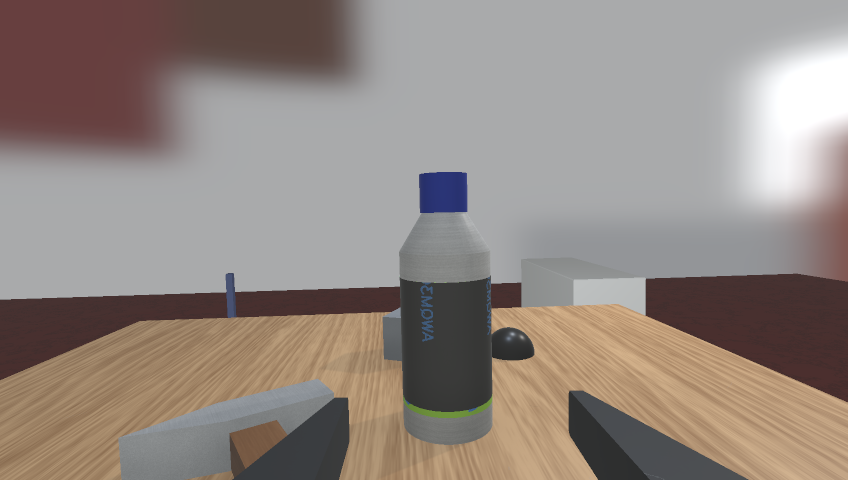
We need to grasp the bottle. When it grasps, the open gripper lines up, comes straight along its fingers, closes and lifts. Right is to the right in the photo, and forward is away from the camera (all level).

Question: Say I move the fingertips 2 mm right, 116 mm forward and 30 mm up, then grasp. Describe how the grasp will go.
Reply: It's held firmly, and lifts cleanly.

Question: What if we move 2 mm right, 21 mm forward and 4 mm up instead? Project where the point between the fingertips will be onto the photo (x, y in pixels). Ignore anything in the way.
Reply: [459, 376]

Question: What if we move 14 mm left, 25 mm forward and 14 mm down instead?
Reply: [416, 421]

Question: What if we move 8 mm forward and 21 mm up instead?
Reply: [455, 343]

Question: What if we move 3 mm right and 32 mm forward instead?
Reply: [460, 376]
